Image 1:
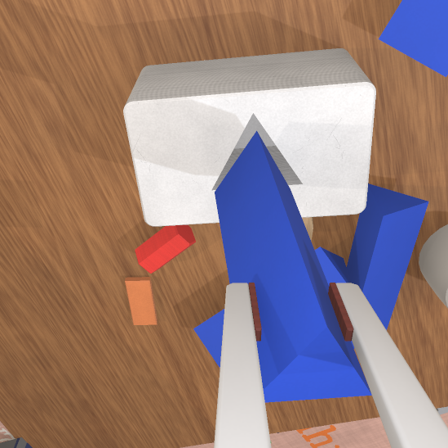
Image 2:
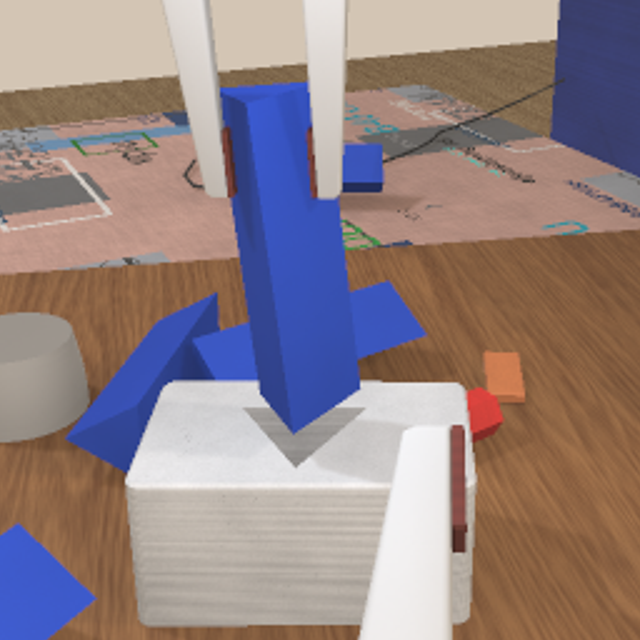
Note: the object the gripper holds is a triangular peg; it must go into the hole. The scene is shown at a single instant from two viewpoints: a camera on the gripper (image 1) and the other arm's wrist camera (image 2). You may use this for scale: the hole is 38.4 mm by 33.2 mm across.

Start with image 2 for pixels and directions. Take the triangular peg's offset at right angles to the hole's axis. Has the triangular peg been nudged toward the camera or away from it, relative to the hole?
Toward it
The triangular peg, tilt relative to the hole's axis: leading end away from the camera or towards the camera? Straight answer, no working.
Towards
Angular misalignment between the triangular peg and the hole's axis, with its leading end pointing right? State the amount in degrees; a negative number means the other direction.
6
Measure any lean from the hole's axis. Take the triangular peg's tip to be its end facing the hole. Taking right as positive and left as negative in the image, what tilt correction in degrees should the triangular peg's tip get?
-6°
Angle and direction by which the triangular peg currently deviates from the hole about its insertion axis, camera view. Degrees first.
6° clockwise
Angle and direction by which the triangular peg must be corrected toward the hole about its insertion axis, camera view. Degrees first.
6° counterclockwise
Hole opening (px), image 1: (255, 163)
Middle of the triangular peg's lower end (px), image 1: (253, 171)
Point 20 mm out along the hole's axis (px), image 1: (258, 188)
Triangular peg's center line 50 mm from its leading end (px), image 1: (279, 255)
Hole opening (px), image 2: (301, 426)
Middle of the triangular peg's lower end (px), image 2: (304, 405)
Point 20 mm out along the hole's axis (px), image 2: (300, 367)
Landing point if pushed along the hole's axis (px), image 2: (305, 427)
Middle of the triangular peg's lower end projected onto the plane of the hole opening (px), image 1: (252, 162)
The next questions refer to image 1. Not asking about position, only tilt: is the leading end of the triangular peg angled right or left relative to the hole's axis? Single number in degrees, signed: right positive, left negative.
-6
